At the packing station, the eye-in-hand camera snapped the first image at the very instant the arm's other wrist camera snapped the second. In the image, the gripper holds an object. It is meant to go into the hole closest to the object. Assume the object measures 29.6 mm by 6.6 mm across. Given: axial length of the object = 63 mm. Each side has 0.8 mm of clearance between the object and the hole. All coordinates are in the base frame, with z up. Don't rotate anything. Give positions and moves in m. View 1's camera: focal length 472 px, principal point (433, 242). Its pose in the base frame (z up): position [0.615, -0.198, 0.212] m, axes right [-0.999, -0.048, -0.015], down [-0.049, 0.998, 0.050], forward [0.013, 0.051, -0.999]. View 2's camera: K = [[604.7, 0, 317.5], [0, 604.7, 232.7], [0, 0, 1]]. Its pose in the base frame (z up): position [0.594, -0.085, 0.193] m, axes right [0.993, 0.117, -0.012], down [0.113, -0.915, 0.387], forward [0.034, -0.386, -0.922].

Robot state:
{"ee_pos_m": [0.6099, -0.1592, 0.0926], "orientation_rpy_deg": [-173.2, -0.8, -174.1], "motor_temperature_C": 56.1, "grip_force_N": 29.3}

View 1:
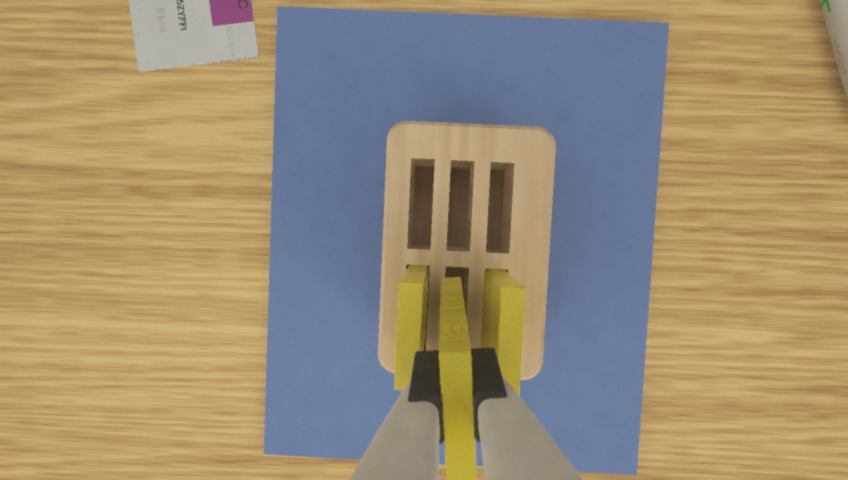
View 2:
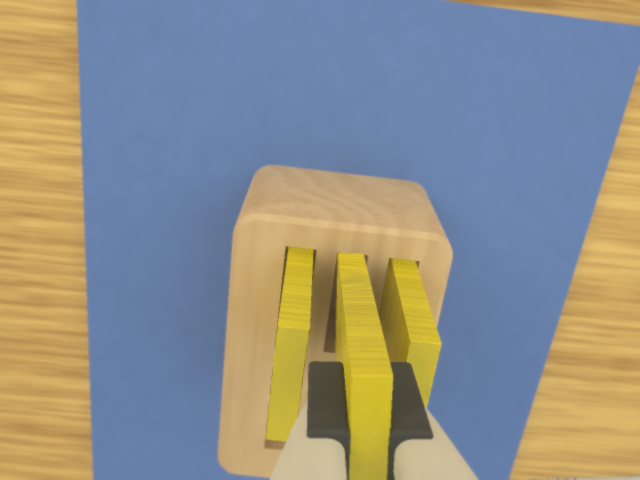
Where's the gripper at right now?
[0.6099, -0.1592, 0.0926]
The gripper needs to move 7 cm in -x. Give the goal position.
[0.5399, -0.1592, 0.0926]
